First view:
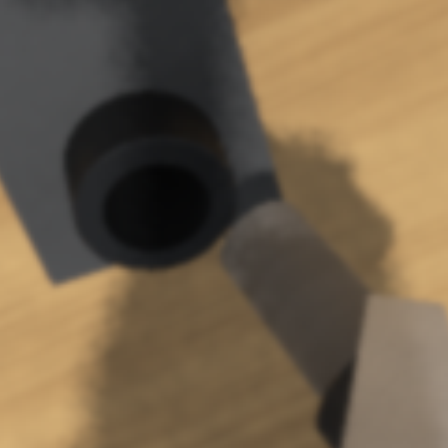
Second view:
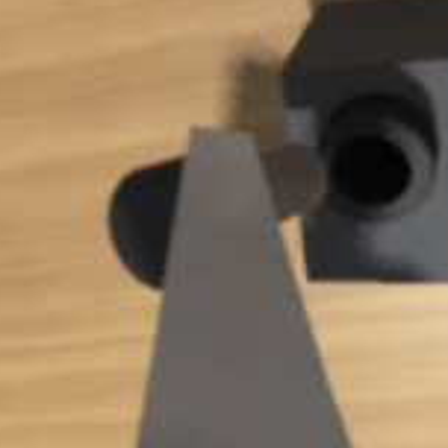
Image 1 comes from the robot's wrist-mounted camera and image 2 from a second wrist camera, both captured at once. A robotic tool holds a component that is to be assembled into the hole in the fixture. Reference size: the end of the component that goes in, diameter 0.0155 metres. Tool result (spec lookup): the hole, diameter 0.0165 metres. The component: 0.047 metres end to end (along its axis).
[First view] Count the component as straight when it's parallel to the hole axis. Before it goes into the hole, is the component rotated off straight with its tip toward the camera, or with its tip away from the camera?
It's rotated with its tip toward the camera.
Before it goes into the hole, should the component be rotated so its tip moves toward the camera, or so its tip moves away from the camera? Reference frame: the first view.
It should be rotated so its tip moves away from the camera.
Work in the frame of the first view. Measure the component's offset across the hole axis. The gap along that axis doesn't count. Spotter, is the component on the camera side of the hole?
No
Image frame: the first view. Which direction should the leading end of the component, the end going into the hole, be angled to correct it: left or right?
right
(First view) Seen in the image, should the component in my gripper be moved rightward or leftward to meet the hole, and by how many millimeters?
Leftward, 13.4 mm
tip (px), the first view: [259, 237]
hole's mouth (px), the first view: [157, 208]
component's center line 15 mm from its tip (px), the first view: [316, 306]
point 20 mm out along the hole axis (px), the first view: [180, 295]
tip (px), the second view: [296, 176]
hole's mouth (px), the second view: [371, 171]
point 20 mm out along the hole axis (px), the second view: [357, 218]
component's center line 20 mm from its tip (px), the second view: [242, 197]
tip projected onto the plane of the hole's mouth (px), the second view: [305, 157]
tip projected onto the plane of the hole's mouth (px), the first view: [246, 200]
